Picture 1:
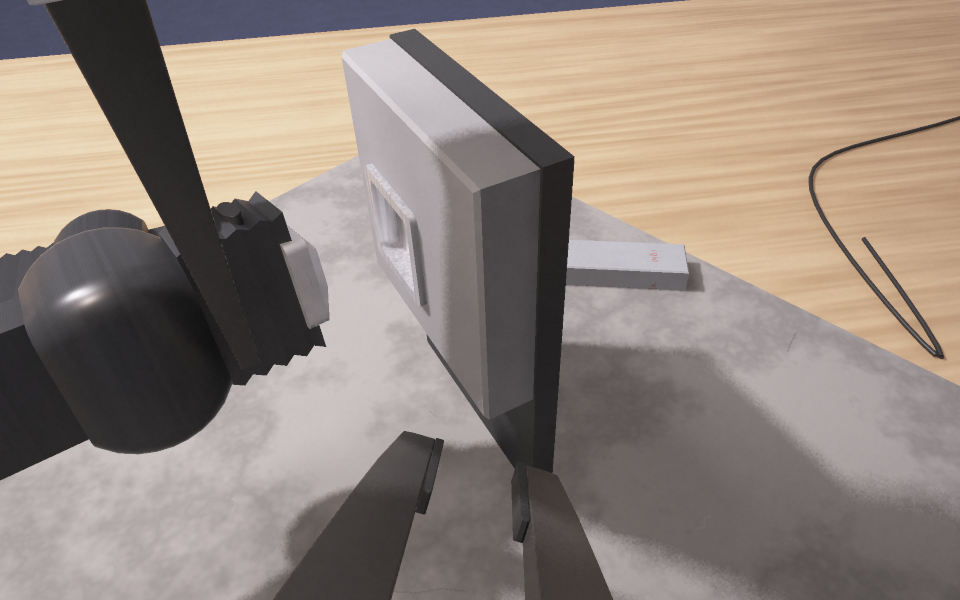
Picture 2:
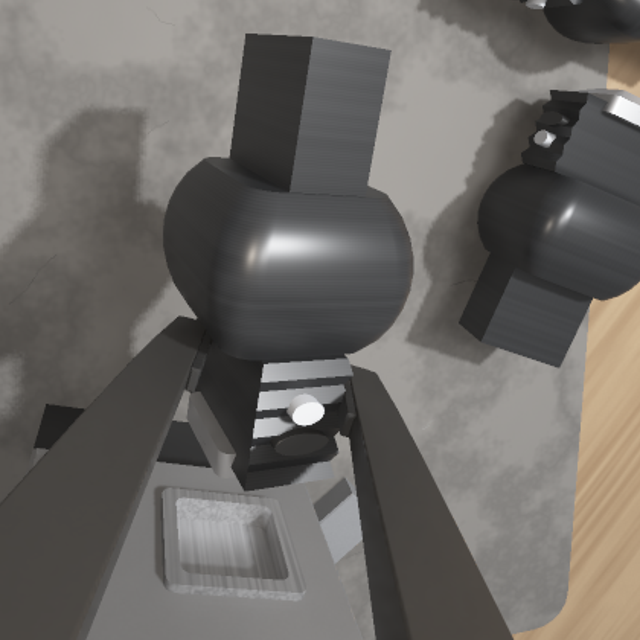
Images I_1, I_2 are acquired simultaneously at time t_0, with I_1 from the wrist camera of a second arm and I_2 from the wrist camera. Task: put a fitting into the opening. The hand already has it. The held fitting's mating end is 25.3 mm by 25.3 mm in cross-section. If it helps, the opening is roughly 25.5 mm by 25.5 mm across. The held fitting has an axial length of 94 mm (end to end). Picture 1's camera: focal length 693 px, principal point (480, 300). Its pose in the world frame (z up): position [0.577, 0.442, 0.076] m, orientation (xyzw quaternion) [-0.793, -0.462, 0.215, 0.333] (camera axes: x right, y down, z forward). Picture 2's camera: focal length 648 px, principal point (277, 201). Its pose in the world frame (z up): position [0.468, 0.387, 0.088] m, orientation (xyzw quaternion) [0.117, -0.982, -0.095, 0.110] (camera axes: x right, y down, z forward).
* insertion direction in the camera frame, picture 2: [-0.25, 0.95, 0.16]
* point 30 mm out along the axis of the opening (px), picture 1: (291, 271)
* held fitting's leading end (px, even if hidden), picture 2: (249, 452)
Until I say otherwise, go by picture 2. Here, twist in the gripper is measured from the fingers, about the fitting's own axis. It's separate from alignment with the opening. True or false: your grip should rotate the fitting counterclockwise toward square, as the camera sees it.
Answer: False
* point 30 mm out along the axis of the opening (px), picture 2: (260, 424)
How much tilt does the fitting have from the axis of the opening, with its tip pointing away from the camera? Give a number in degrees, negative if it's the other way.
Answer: +3
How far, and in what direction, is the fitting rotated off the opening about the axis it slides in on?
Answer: 13 degrees counterclockwise
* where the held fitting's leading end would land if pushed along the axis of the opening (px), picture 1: (393, 233)
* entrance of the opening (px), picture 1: (392, 236)
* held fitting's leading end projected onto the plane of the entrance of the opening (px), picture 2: (225, 541)
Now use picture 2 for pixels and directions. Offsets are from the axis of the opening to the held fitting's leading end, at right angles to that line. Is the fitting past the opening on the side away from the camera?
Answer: No
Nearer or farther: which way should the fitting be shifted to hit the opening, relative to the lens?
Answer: Farther
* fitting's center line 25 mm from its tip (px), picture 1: (225, 297)
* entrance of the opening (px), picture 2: (230, 536)
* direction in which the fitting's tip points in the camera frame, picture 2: [-0.14, 0.97, 0.21]
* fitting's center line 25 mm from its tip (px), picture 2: (264, 353)
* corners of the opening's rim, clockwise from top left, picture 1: (369, 178), (405, 224), (414, 294), (380, 247)
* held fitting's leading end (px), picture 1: (313, 261)
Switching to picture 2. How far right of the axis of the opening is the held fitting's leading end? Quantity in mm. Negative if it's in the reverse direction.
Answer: -1
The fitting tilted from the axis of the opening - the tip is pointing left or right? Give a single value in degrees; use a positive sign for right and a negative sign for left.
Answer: +6
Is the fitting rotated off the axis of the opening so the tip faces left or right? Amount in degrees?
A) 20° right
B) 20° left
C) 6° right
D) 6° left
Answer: C
